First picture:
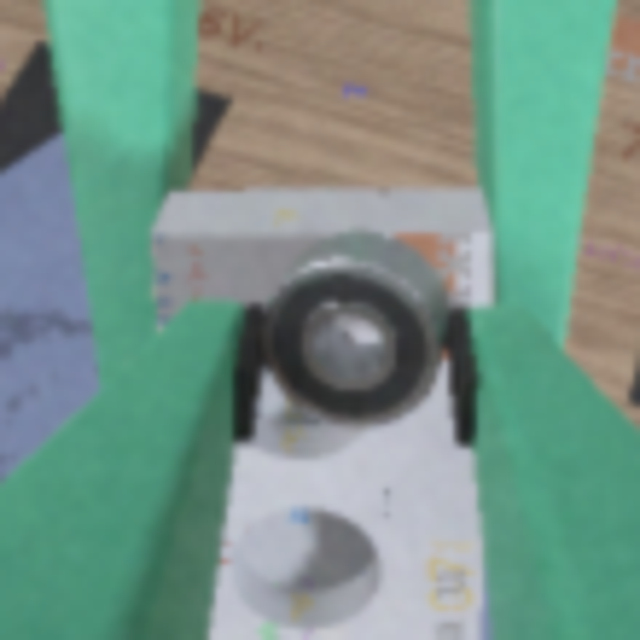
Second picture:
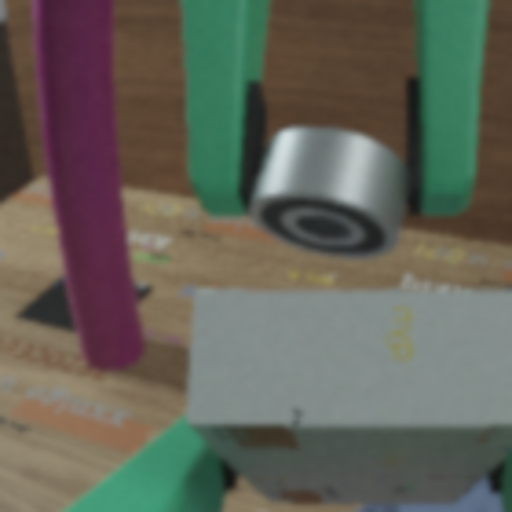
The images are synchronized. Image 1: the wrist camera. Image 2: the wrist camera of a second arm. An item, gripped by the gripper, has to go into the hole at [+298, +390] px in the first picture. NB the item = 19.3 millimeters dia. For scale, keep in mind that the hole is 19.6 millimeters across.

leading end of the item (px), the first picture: [365, 313]
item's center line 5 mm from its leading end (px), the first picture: [356, 331]
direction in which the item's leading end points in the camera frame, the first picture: [0.18, -0.25, 0.95]
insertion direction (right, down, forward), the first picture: [0.00, -0.26, 0.97]
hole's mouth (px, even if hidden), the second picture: [385, 339]
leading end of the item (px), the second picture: [323, 228]
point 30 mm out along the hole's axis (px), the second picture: [384, 149]
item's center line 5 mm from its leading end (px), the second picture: [331, 193]
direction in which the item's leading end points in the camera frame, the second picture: [-0.18, 0.92, -0.34]
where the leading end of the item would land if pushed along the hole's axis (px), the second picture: [321, 304]
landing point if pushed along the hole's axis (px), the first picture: [366, 277]
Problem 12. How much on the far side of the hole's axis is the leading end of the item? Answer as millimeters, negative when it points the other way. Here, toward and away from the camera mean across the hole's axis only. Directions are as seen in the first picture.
-15.3
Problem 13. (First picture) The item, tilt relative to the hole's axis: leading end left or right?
right
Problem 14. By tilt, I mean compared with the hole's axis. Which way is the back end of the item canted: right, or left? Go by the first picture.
It's canted left.
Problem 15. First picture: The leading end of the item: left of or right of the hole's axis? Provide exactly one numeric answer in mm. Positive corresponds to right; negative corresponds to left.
7.1
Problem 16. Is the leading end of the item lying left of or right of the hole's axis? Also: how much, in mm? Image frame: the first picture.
right, 7.1 mm
